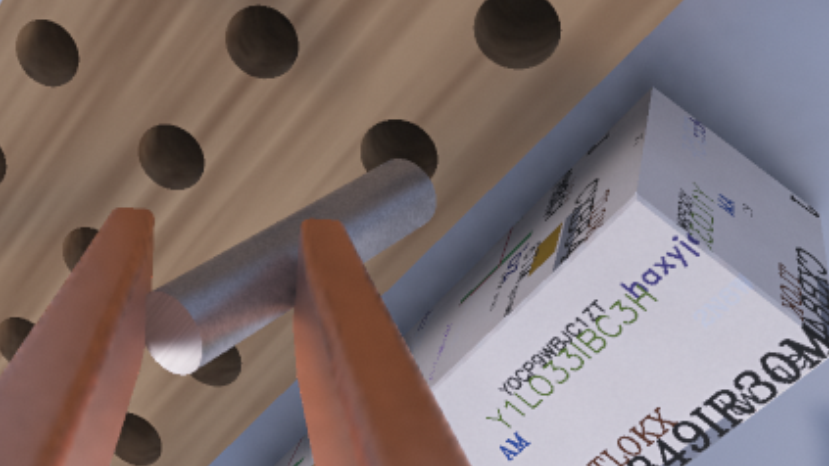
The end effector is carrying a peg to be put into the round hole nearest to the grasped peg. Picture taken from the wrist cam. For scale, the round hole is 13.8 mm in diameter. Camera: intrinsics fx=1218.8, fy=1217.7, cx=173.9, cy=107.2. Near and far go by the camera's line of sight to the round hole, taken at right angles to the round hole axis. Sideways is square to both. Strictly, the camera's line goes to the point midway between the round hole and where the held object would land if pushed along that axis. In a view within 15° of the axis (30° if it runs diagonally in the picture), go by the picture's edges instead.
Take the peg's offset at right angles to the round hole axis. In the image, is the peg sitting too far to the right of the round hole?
Yes
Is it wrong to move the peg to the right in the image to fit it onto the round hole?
Yes
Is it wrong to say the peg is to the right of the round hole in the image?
No
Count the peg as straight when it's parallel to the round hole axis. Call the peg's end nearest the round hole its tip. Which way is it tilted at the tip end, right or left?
right
